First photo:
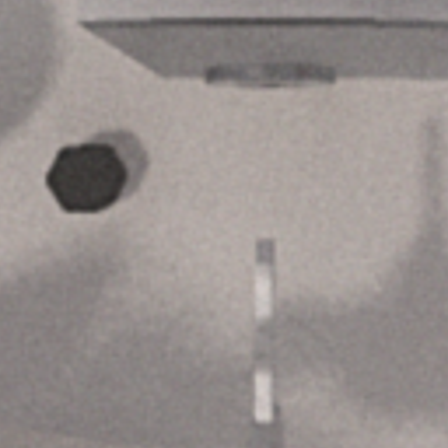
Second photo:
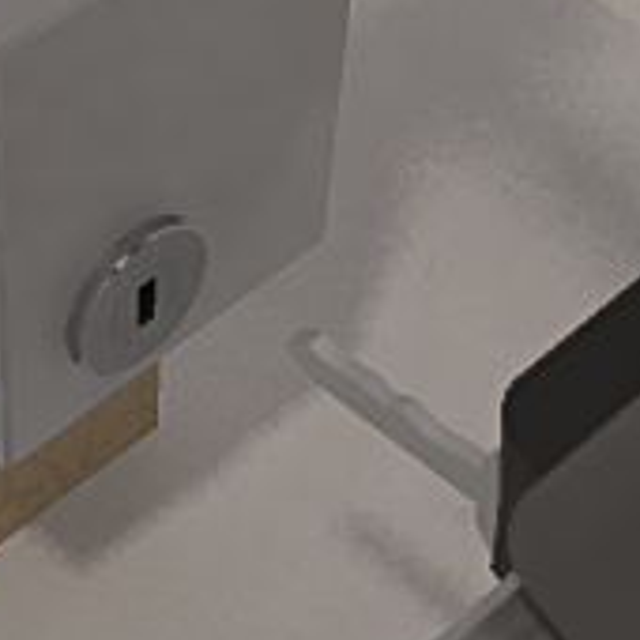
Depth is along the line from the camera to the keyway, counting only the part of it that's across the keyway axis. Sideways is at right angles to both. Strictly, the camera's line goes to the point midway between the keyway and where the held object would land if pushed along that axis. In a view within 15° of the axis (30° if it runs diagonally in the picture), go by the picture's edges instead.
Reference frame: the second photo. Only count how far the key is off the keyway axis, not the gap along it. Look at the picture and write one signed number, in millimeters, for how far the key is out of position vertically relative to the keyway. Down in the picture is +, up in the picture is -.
-7.1 mm
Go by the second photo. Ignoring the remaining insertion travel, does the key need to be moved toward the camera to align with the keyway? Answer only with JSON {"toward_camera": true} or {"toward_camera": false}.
{"toward_camera": false}
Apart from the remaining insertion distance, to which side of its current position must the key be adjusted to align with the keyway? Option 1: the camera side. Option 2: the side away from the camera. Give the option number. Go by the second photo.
2
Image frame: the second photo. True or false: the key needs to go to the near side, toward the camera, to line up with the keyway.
False
